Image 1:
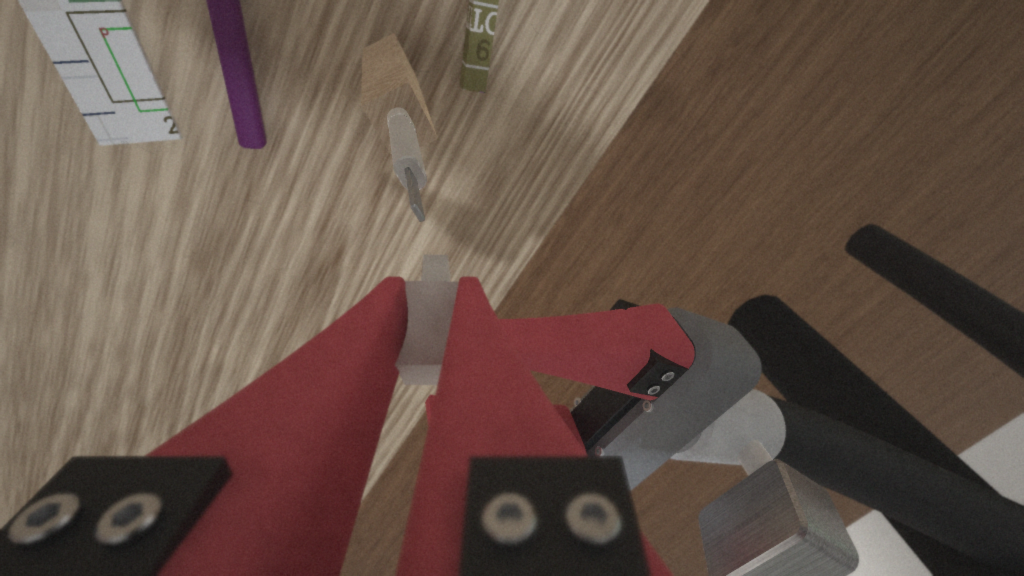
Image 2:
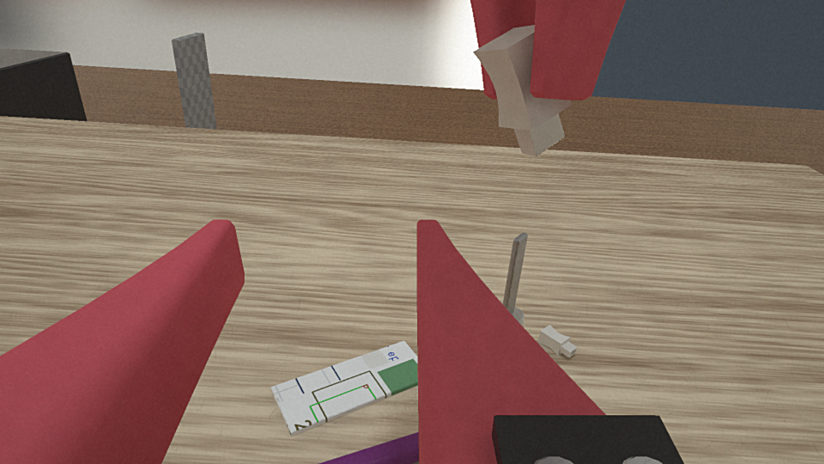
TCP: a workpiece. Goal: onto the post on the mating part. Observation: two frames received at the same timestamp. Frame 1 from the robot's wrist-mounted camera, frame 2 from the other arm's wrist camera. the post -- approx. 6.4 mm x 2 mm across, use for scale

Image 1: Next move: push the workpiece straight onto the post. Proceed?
No. Swing the workpiece's back end 13.0° right and 22.7° toward the camera, pivoting on its leading end. Turn it 21.7° counterclockwise, as seen from its back end. Shift the workpiece 2.4 mm left. Then push it straight on.
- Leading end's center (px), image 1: (437, 265)
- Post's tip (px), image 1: (418, 214)
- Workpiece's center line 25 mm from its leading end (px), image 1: (431, 357)
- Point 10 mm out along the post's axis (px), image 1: (421, 230)
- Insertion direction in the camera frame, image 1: [-0.24, -0.59, 0.77]
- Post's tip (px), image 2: (521, 235)
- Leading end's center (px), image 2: (543, 145)
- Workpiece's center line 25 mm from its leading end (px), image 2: (515, 54)
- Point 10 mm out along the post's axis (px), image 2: (526, 205)
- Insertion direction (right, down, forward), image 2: [-0.05, 0.88, 0.47]
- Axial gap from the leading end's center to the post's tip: 28.4 mm
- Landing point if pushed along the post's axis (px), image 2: (526, 239)
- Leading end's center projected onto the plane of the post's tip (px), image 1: (426, 213)
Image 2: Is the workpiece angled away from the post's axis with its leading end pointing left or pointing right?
Right
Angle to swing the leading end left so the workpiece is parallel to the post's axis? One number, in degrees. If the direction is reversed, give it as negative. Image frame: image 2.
+24.5
